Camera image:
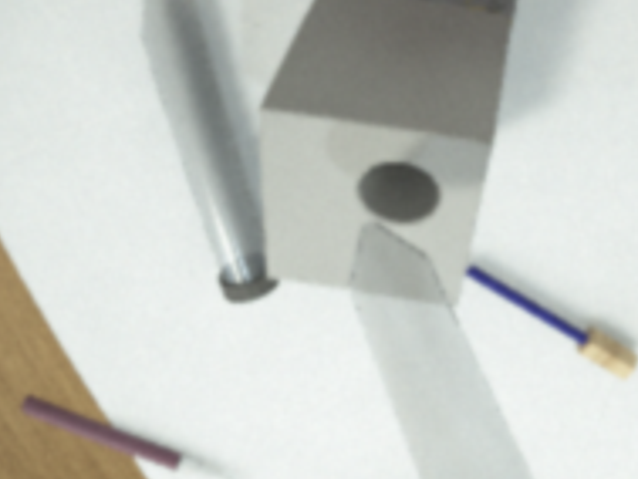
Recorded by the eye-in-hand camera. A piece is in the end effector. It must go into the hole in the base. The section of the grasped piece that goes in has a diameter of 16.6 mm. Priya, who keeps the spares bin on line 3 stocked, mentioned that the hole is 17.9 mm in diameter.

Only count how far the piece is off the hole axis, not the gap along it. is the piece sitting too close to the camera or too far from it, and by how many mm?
too close to the camera, 3.5 mm
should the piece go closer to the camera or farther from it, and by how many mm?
farther from the camera, 3.5 mm
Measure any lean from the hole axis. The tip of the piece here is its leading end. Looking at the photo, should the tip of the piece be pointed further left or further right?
It should be pointed further right.
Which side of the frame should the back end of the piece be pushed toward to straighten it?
Left
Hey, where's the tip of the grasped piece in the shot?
(370, 229)
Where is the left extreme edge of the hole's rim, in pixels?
(358, 185)
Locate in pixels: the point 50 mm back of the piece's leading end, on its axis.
(453, 427)
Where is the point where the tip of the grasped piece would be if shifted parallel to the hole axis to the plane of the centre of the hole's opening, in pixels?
(383, 179)
